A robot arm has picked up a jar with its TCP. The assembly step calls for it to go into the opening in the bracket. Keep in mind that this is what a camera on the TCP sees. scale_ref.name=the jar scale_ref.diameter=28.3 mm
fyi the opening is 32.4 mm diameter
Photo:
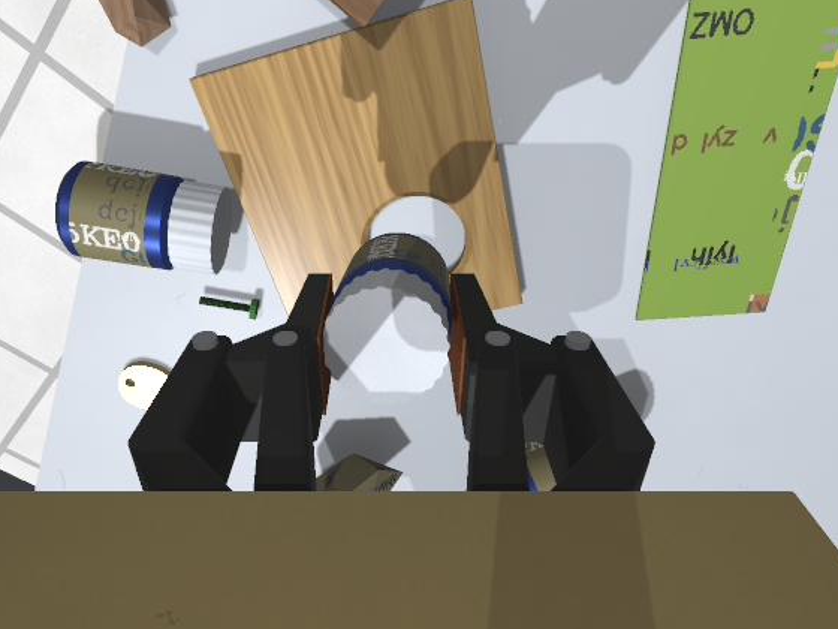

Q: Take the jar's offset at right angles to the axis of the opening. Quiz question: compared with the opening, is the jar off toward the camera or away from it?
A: Toward it

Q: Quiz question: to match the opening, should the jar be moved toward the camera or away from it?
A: Away from it

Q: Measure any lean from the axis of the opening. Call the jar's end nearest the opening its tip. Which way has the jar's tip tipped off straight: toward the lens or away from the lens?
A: Away from the lens, by 8.9°.

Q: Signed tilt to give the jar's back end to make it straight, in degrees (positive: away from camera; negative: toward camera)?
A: +8.9°

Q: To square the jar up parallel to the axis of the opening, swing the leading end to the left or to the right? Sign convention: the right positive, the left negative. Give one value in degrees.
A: -3.7

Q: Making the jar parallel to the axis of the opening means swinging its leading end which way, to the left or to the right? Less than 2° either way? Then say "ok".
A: left

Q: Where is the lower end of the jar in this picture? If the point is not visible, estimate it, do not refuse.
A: (398, 281)

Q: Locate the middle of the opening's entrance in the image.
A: (416, 246)

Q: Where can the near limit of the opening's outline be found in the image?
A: (414, 198)

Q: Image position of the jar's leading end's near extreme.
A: (395, 238)

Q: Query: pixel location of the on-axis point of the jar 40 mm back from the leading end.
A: (386, 341)

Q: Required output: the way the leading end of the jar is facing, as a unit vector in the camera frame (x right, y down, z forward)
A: [0.08, -0.39, 0.92]

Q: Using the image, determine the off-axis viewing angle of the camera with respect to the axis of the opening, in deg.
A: 24.0°

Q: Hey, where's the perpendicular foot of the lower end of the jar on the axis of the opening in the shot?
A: (420, 292)

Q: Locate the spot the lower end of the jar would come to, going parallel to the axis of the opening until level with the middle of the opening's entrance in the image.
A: (397, 235)
